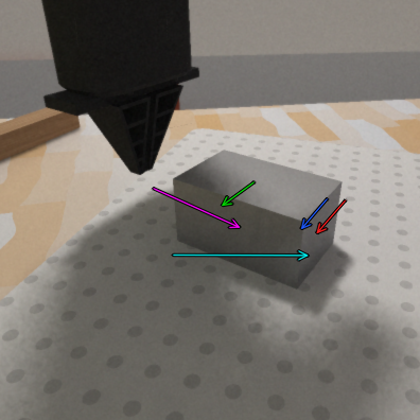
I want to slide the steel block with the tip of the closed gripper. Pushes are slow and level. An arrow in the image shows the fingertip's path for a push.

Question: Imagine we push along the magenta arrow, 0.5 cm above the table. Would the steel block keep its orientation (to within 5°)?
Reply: Yes.
